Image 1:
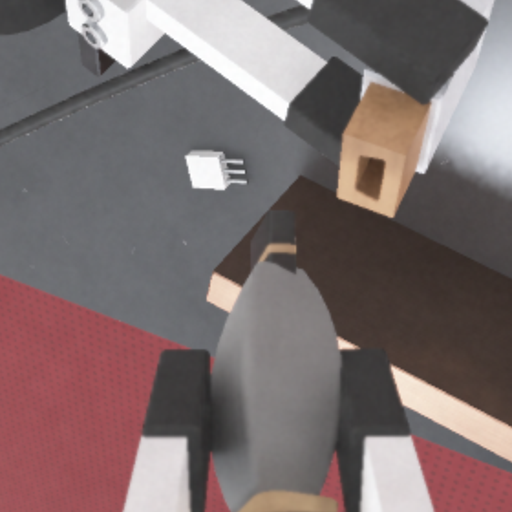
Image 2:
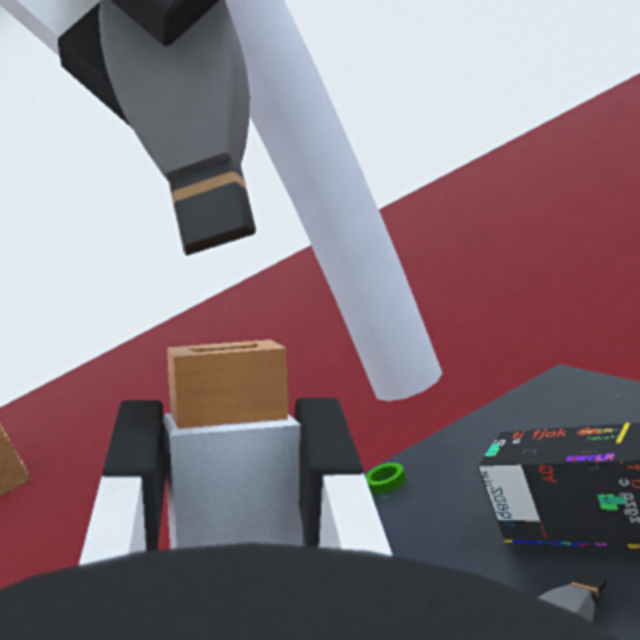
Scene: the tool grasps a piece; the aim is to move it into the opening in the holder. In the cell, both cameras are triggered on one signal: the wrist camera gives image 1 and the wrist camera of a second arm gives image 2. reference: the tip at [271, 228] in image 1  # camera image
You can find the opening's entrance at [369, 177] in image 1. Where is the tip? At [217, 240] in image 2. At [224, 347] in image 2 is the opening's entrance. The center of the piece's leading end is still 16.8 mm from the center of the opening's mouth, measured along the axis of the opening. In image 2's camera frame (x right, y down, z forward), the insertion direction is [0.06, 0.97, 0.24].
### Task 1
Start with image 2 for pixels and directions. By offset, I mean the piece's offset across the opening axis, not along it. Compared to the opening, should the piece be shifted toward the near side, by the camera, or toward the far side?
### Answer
Toward the far side, 10.6 mm.
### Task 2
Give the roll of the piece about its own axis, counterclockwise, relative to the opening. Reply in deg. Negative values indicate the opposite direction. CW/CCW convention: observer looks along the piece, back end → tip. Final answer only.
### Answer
-20
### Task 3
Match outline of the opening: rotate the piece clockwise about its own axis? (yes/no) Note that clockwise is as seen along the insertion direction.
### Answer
no
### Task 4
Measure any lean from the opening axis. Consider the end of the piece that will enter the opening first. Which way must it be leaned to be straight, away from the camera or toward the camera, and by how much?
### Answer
Away from the camera, 24°
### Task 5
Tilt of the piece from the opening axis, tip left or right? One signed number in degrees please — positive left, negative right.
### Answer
-9
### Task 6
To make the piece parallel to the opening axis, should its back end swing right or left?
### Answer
right
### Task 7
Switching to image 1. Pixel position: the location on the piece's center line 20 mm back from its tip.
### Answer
[272, 334]
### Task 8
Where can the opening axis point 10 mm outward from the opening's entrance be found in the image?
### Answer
[346, 224]
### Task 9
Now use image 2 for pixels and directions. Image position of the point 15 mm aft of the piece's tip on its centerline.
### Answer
[196, 146]
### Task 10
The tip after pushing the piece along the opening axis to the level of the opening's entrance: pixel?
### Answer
[223, 357]
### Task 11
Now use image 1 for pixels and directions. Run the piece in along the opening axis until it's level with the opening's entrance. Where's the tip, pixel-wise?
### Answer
[313, 150]
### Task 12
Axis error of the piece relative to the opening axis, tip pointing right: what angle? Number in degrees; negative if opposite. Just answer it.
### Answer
-23
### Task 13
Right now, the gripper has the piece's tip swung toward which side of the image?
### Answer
Left
